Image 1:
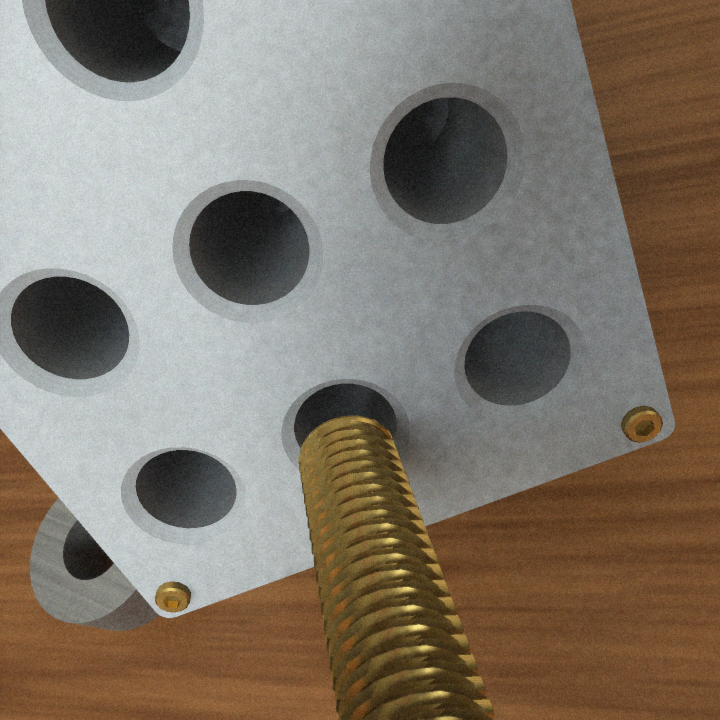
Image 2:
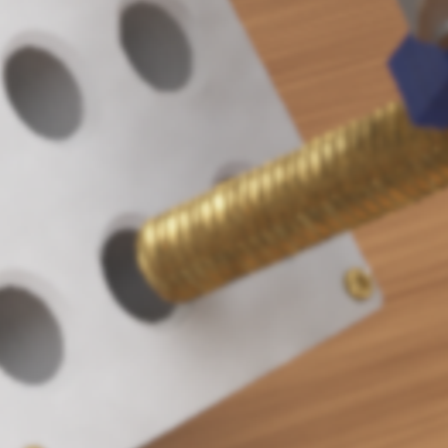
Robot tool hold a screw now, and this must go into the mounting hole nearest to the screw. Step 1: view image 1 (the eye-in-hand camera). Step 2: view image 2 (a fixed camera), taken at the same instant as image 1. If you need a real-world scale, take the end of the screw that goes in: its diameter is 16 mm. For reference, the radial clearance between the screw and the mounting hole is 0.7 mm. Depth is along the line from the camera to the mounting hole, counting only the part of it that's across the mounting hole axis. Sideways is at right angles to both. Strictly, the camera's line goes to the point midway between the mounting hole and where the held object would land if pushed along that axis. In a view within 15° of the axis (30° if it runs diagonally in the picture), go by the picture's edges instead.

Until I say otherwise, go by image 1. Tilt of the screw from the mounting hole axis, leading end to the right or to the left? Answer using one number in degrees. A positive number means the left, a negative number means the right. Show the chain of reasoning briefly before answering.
Leading end at (346, 454)
30 mm back along its center line: (385, 602)
If it were straight, that would be at (356, 603)
The difference has a component of 29.2 px to the right
At about 8.3 px/mm, that's 29.2 / 8.3 = 3.5 mm
Its rear end leans asin(3.5 / 30) = 7° that way, so its leading end points to the left
Final answer: 7

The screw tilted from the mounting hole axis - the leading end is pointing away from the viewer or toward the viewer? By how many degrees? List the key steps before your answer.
If it were straight, the screw would be seen about 36° from end-on
It's seen about 38° from end-on
Its rear end leans 38 - 36 = 2° away from the viewer, so its leading end points toward the viewer
Final answer: 2° toward

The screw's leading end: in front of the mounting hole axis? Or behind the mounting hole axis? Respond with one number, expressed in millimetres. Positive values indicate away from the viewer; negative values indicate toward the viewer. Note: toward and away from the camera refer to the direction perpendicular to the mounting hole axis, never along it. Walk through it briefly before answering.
Image 1: leading end at (346, 454), mounting hole at (346, 434)
Image 2: leading end at (167, 261), mounting hole at (147, 271)
Let g be the gap along the axis, d the offset away from image 1's camera, and s the offset to the right in image 1
s ≈ -0.1 mm
In image 1 it looks 3.2 mm out along the axis: 0.57 g + 0.82 d = 3.2
In image 2 it looks 3.7 mm out along the axis: 0.72 g - 0.26 d + 0.64 s = 3.7
Solving: g = 5.3 mm, d = 0.2 mm
Final answer: 0.2
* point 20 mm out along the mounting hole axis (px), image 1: (351, 516)
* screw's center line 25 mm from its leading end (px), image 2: (280, 209)
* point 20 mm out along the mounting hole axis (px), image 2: (226, 228)
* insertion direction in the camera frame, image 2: [-0.66, 0.29, 0.69]
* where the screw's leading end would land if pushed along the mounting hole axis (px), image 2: (147, 272)
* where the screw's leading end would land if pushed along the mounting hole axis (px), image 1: (345, 435)

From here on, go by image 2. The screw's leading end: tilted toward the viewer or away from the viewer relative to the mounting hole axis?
toward

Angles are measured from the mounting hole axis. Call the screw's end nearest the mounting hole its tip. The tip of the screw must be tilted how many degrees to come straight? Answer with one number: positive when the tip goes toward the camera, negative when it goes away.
-6°
